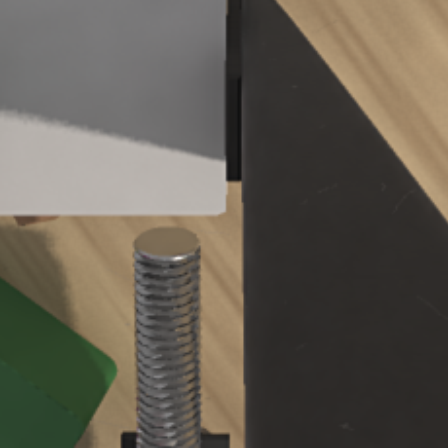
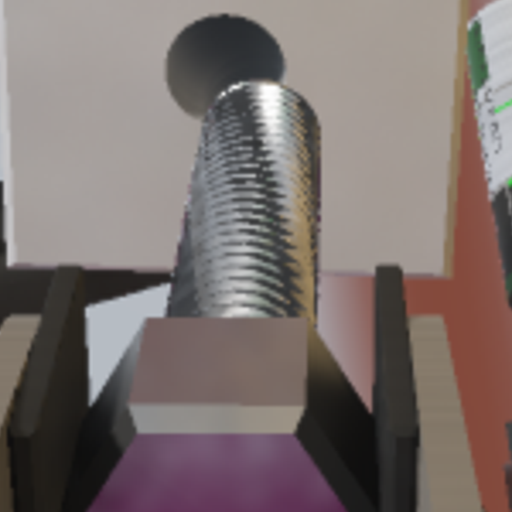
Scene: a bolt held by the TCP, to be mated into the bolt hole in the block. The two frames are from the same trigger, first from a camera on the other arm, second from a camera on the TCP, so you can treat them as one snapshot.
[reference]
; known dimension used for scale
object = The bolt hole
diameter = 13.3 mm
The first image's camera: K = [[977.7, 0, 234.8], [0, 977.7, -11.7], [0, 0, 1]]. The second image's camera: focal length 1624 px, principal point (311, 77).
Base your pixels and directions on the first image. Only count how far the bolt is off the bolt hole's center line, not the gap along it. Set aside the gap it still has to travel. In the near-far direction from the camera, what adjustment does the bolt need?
Move it nearer the camera.
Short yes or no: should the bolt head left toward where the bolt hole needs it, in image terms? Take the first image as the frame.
Yes
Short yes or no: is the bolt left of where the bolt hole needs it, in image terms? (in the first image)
No
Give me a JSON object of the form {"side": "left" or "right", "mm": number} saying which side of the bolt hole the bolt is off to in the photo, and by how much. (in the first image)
{"side": "right", "mm": 1.4}
